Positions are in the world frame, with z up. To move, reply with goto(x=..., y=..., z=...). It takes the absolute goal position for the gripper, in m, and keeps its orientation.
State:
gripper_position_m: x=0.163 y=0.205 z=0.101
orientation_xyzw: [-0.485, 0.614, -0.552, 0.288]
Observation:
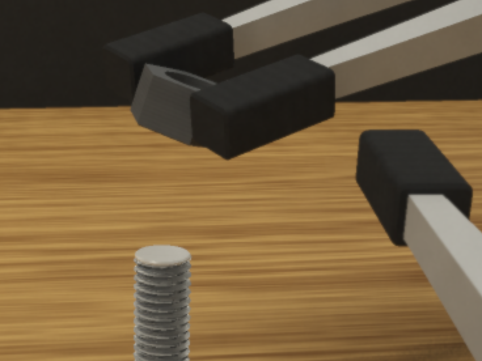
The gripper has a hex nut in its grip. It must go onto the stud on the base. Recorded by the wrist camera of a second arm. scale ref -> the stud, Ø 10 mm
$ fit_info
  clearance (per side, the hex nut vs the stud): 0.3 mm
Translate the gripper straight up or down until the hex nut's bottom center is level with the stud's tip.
goto(x=0.163, y=0.205, z=0.079)
